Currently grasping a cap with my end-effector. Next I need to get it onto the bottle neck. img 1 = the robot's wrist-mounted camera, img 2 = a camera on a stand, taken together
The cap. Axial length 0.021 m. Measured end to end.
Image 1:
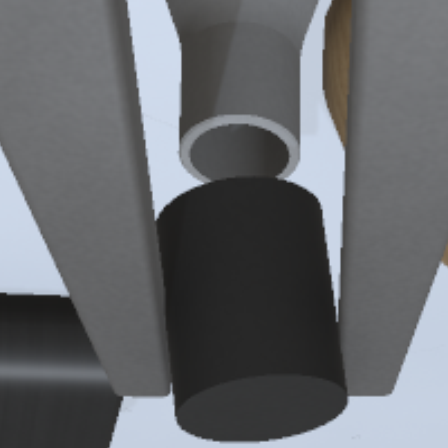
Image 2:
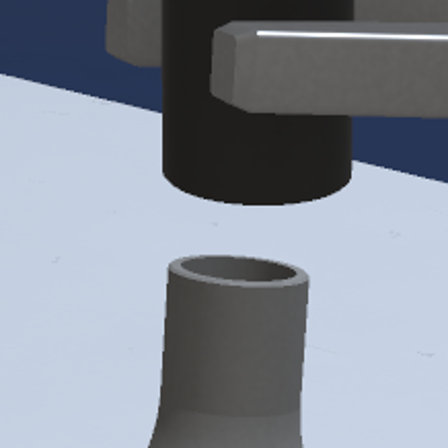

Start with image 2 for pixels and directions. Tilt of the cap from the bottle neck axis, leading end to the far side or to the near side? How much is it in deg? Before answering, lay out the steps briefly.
If it were straight, the cap would be seen about 80° from end-on
It's seen about 71° from end-on
Its back end leans 80 - 71 = 9° to the near side, so its leading end points to the far side
So: far side, 9°
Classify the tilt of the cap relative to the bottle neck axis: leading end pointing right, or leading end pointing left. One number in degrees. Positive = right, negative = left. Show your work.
Leading end at (257, 175)
10 mm back along its center line: (258, 70)
If it were straight, that would be at (264, 67)
The difference has a component of 6.2 px left
At about 11.13 px/mm, that's 6.2 / 11.13 = 0.6 mm
Its back end leans asin(0.6 / 10) = 3° that way, so its leading end points right
So: 3
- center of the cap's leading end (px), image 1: (238, 218)
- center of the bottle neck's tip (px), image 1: (239, 155)
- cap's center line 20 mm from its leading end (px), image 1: (260, 397)
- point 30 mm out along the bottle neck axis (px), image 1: (236, 404)
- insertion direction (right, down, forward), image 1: [-0.01, -0.90, 0.43]
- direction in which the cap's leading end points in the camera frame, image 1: [-0.12, -0.94, 0.31]
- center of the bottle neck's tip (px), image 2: (239, 269)
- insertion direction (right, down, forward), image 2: [-0.11, 0.96, 0.26]
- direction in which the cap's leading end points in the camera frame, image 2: [-0.08, 0.90, 0.42]
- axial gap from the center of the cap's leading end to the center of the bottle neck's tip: 8.8 mm
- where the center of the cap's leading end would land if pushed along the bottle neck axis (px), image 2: (251, 268)
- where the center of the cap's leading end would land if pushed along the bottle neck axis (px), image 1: (239, 148)
